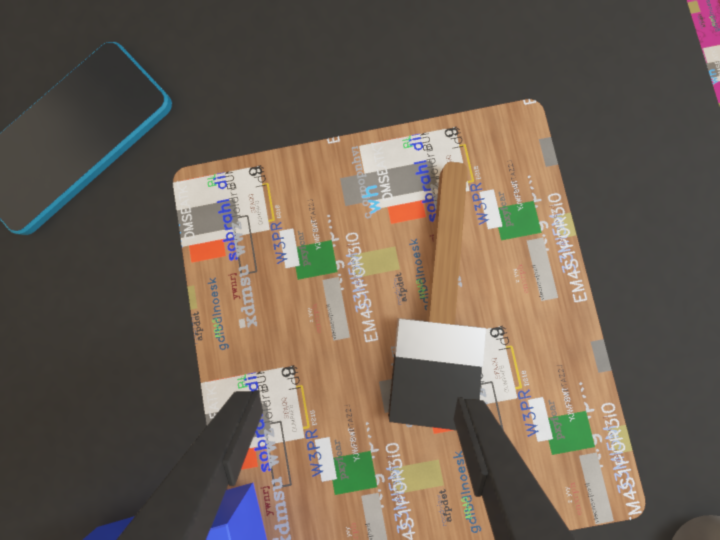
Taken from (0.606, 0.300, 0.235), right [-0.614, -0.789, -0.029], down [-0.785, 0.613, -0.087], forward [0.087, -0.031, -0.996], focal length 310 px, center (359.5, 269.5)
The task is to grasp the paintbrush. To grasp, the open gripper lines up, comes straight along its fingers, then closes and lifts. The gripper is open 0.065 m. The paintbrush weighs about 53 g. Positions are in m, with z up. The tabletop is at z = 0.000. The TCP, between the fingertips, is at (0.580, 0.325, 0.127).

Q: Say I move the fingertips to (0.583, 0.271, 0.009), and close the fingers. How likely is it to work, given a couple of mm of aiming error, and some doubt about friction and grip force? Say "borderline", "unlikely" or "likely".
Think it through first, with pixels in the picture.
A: Open fingertips: (375, 296) and (465, 299)
Their height above the table: 0.009 m
Way in: clear.
The fingers overlap it by 0.006 m from their tips.
Width at the pads: 0.018 m
Once gripped, the pads press on it head-on.
Weight: about 53 g
Center of mass: (440, 324)
The pads can hold that.
Answer: likely

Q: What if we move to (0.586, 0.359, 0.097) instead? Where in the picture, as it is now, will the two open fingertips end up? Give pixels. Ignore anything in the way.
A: (216, 414) and (365, 420)

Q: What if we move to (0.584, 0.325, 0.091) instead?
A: (285, 368) and (428, 373)
